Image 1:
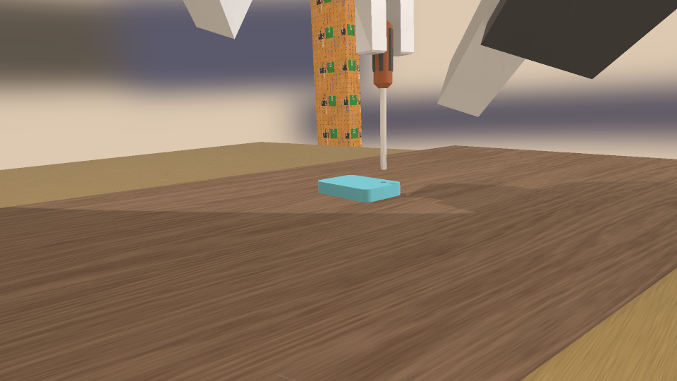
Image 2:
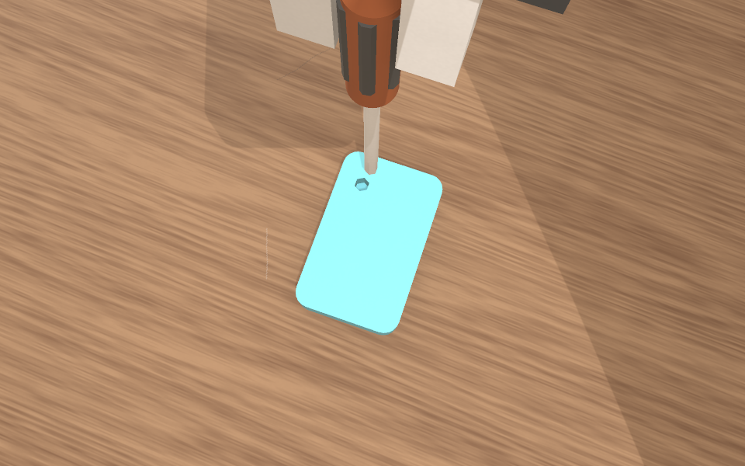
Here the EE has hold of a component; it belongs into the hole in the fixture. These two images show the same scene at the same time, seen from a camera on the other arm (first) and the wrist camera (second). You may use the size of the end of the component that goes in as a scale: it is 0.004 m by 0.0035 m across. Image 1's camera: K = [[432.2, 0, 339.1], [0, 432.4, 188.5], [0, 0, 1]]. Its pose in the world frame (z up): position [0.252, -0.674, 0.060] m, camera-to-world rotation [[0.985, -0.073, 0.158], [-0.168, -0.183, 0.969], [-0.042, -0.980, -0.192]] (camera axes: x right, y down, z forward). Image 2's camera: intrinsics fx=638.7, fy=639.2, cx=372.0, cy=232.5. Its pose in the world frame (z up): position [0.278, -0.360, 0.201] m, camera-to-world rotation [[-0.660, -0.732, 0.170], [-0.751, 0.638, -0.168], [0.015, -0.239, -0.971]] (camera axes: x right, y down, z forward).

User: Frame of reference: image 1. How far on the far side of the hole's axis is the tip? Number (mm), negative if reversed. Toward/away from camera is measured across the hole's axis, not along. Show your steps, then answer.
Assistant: Image 1: tip at [383, 169], hole at [383, 182]
Image 2: tip at [370, 169], hole at [361, 184]
Let g be the gap along the axis, d the offset away from image 1's camera, and s the offset to the right in image 1
s ≈ 0.5 mm
In image 1 it looks 8.2 mm out along the axis: 0.98 g + 0.18 d = 8.2
In image 2 it looks 2.8 mm across the axis (right is positive): -0.9 d - 0.43 s = 2.8
Solving: g = 9.0 mm, d = -3.4 mm
Final answer: -3.4

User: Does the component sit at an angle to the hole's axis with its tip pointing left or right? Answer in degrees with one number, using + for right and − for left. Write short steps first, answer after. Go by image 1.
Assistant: Tip at [383, 169]
50 mm back along its center line: [383, 90]
If it were straight, that would be at [381, 90]
The difference has a component of 1.2 px right
At about 1.6 px/mm, that's 1.2 / 1.6 = 0.7 mm
Its top leans asin(0.7 / 50) = 1° that way, so its tip points left
Final answer: -1

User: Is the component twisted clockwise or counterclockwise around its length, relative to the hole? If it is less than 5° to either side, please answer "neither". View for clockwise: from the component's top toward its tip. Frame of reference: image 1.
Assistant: neither
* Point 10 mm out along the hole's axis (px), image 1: [382, 167]
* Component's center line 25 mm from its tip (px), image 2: [371, 136]
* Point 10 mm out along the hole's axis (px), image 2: [361, 174]
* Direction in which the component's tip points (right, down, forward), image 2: [-0.01, 0.25, 0.97]
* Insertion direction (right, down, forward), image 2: [-0.01, 0.24, 0.97]
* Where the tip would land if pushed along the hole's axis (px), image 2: [370, 178]
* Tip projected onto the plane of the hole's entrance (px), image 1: [383, 183]

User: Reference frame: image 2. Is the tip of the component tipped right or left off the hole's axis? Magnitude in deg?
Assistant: 0°

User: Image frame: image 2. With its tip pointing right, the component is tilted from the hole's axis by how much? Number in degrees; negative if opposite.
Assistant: 0
